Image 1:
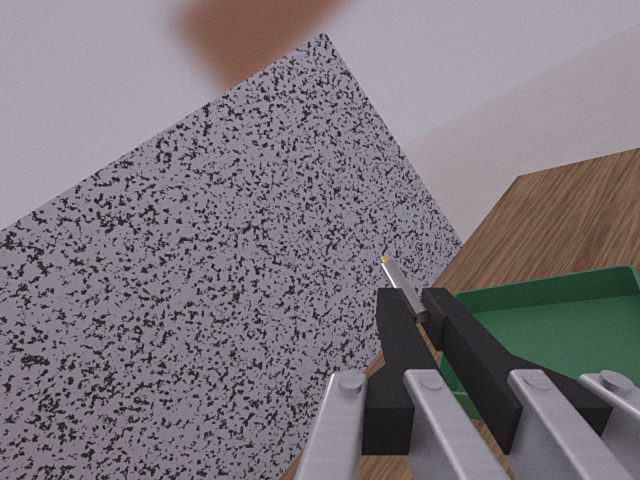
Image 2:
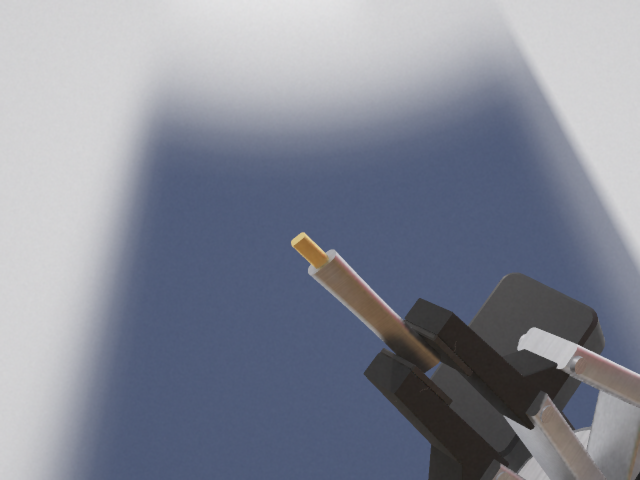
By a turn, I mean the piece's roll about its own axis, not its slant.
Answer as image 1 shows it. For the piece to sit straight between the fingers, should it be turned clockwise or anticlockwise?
clockwise
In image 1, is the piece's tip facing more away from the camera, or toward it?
away
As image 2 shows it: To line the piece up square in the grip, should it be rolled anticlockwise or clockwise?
anticlockwise
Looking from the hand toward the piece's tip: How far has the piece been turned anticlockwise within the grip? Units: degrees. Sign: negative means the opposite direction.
27
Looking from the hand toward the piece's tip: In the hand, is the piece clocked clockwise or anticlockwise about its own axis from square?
anticlockwise
